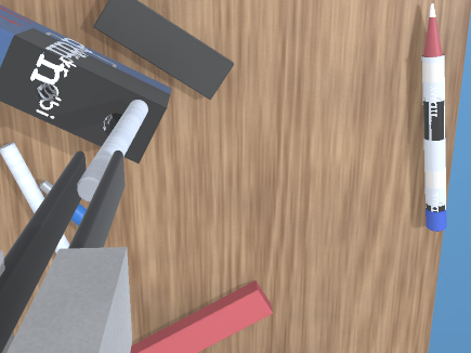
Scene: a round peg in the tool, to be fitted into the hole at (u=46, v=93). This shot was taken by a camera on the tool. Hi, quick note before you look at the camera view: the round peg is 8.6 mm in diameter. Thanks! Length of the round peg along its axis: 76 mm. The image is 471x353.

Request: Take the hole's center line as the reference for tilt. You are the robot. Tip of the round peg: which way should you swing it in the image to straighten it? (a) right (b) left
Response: b

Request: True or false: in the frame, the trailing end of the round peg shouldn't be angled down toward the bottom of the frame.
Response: True

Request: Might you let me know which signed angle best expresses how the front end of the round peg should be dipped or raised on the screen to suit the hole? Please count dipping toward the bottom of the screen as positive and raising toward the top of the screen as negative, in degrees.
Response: +4°

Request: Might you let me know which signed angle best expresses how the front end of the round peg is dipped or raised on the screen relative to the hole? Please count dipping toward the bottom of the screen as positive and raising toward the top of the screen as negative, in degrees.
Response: -4°

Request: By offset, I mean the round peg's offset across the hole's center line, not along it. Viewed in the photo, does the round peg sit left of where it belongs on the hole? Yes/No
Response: No

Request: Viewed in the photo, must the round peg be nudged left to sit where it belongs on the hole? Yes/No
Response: Yes

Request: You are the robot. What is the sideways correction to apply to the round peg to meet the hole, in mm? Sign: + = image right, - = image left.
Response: -42.2 mm

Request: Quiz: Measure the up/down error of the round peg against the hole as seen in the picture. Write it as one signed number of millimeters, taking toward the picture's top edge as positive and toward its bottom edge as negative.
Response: -5.4 mm

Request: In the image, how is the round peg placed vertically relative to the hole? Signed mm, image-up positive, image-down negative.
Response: -5.4 mm
